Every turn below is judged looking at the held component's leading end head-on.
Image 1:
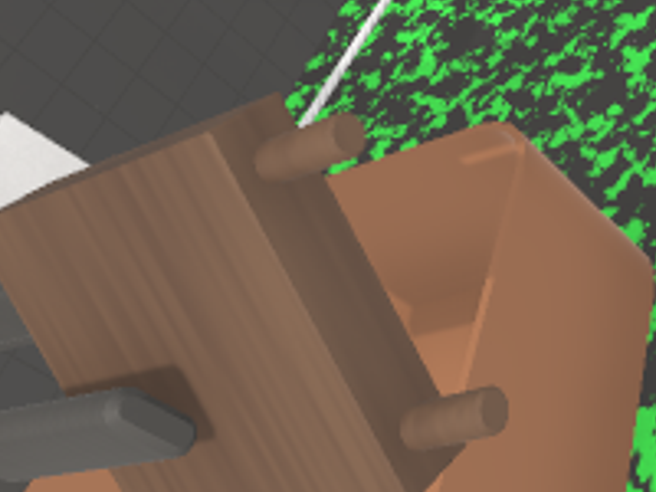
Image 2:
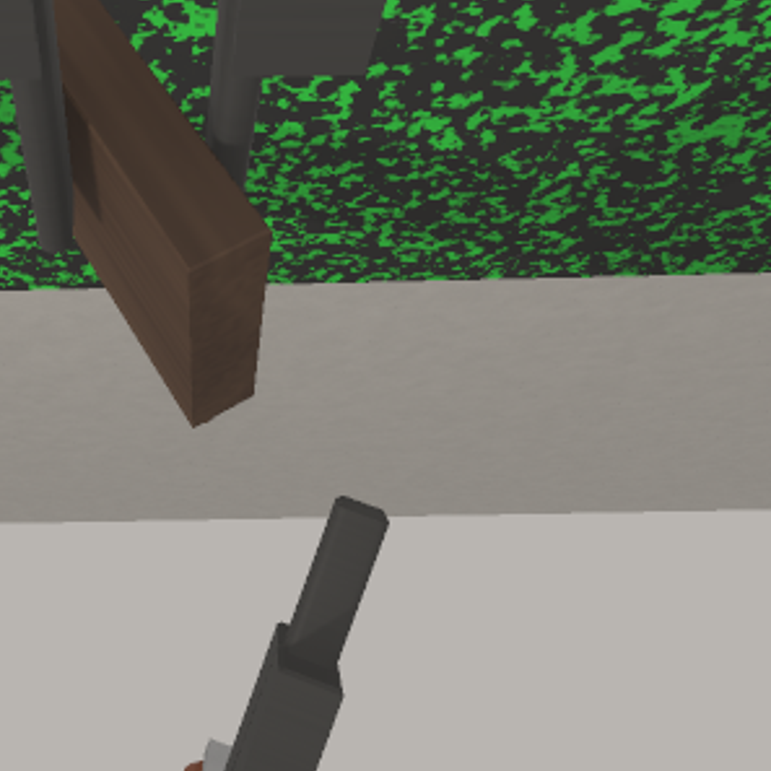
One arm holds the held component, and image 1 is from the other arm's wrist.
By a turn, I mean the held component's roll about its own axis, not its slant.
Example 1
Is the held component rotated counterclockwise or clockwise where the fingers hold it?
Clockwise
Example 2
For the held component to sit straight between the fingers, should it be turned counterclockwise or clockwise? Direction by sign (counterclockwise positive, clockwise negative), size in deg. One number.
28
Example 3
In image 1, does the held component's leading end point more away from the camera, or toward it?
Toward
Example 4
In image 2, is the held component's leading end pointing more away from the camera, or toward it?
Away
